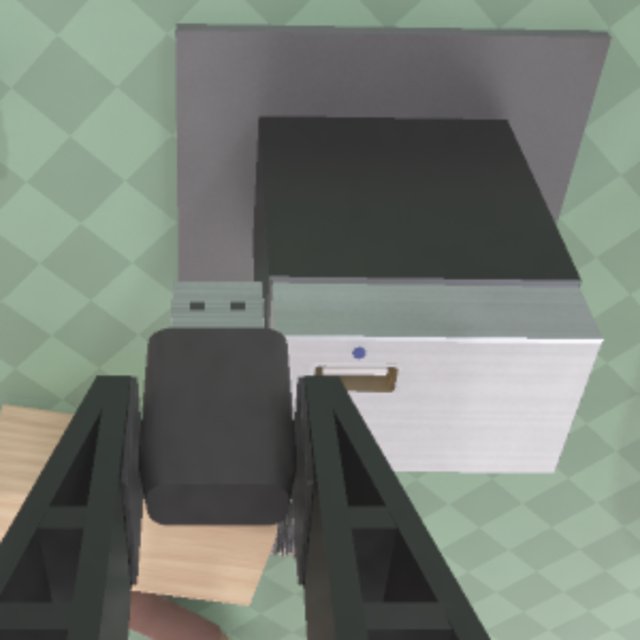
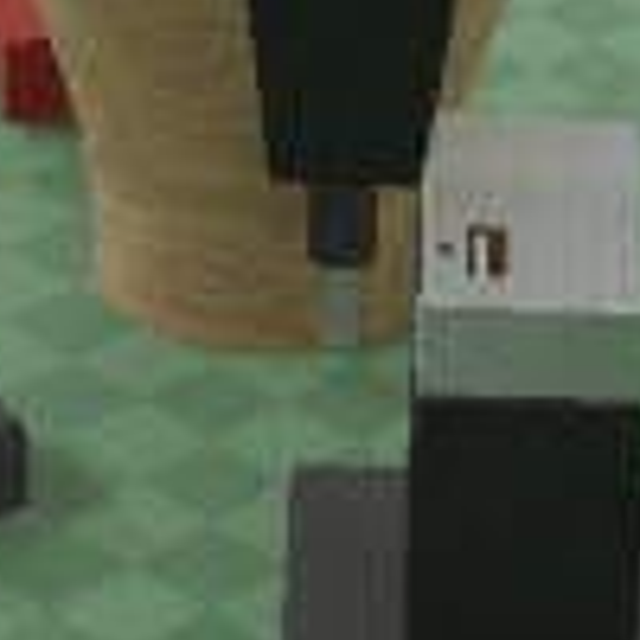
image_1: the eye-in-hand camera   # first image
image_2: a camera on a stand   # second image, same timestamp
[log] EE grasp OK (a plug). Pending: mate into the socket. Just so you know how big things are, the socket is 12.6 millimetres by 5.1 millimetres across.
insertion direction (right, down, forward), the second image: [-0.15, 0.83, 0.54]
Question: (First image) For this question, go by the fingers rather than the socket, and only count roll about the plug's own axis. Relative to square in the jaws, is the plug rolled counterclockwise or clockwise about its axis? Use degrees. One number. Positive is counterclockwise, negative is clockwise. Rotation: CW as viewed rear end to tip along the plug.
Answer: 0.0
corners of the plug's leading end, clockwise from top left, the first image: [173, 280], [262, 280], [261, 306], [174, 306]
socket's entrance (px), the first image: [355, 379]
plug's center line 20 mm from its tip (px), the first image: [217, 392]
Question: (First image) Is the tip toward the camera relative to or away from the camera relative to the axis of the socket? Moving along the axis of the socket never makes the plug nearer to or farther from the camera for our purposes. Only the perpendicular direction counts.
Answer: toward
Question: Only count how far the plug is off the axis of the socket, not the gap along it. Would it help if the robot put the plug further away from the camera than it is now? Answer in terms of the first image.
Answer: Yes
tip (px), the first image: [217, 293]
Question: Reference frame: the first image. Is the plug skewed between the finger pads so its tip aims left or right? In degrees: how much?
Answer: 0.0°
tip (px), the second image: [340, 318]
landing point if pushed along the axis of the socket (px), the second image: [339, 338]
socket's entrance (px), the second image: [489, 252]
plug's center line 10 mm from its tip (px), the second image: [341, 247]
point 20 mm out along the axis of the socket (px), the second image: [496, 113]
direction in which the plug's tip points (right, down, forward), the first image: [0.00, -0.68, 0.73]
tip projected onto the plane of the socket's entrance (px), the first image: [217, 281]
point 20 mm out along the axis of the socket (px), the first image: [370, 476]
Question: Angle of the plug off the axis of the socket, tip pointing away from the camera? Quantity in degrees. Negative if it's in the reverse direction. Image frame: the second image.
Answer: 0.0
